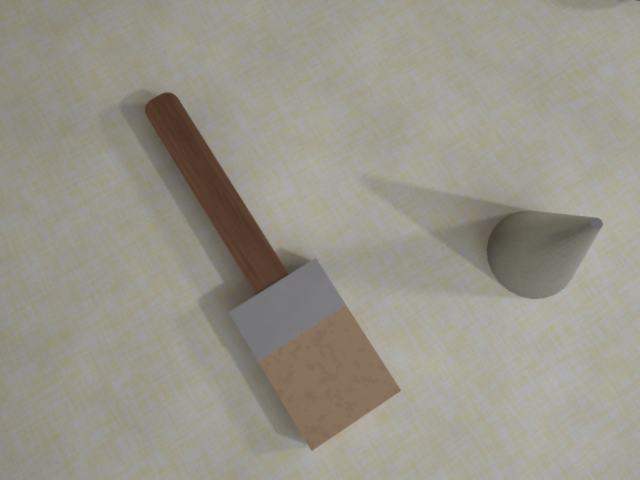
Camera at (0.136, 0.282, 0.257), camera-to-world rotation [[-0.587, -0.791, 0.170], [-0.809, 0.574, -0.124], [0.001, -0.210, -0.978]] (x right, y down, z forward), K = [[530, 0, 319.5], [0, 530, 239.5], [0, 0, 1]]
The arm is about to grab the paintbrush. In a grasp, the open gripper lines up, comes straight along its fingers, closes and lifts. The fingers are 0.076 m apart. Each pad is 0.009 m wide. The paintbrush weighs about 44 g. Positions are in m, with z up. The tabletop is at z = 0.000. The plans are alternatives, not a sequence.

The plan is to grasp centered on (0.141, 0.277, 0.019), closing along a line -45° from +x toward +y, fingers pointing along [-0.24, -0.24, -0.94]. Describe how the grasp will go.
The fingers miss it, and close on air.

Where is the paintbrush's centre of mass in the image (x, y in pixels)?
(272, 284)

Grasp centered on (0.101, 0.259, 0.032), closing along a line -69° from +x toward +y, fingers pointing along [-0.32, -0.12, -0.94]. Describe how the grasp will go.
The fingers miss it, and close on air.

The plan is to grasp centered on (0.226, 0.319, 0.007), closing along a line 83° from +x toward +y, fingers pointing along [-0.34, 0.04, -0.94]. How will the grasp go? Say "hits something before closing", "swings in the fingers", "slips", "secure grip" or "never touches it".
hits something before closing

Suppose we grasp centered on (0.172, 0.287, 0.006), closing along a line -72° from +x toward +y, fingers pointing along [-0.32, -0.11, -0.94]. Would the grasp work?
Yes.

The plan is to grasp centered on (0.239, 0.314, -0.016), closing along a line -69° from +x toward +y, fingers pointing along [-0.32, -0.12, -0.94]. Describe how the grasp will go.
A finger hits the paintbrush on the way in.
